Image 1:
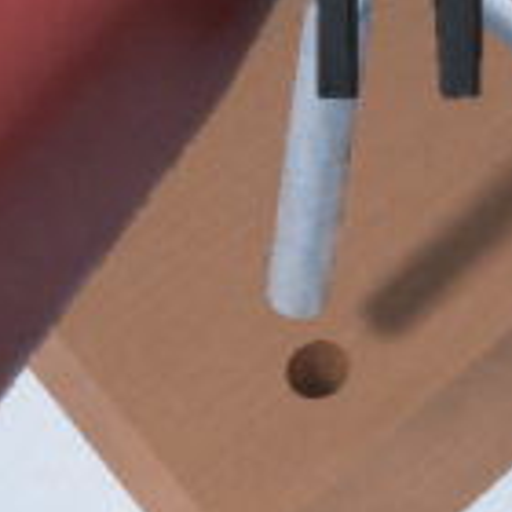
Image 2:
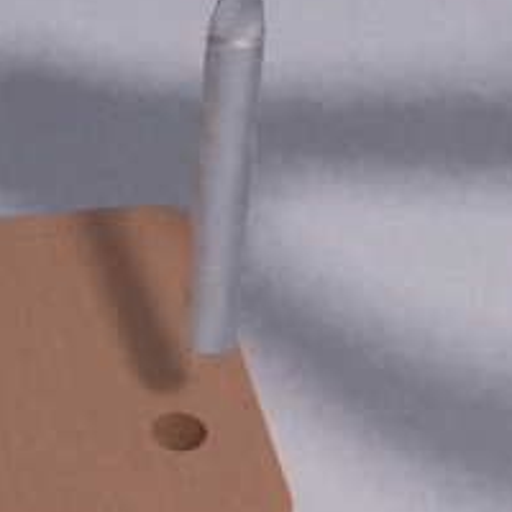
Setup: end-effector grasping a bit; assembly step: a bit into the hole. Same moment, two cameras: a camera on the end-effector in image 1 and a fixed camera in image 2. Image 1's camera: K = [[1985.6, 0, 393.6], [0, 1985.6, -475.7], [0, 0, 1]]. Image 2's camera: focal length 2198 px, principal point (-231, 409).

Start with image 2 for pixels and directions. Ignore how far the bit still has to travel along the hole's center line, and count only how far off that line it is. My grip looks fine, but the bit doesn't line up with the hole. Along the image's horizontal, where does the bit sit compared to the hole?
To the right of it.
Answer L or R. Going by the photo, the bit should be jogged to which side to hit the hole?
L
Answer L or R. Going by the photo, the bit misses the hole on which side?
R
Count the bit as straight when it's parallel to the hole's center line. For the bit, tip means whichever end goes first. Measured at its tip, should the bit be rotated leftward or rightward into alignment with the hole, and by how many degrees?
Leftward, 1.6°
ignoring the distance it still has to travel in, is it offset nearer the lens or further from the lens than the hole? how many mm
nearer the lens, 0.6 mm
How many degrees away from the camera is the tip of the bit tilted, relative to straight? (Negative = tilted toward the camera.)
-15.9°
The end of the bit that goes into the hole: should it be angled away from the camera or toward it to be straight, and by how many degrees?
Away from the camera, 15.9°
